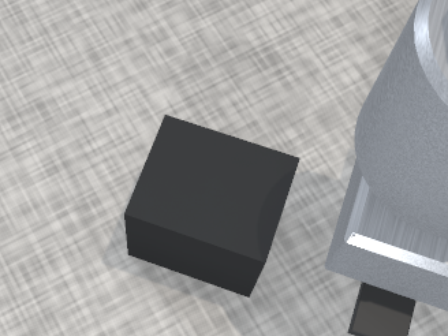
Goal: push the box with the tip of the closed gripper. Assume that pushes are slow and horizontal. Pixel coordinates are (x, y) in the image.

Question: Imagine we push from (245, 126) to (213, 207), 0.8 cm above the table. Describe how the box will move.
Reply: It slides along with almost no turn.
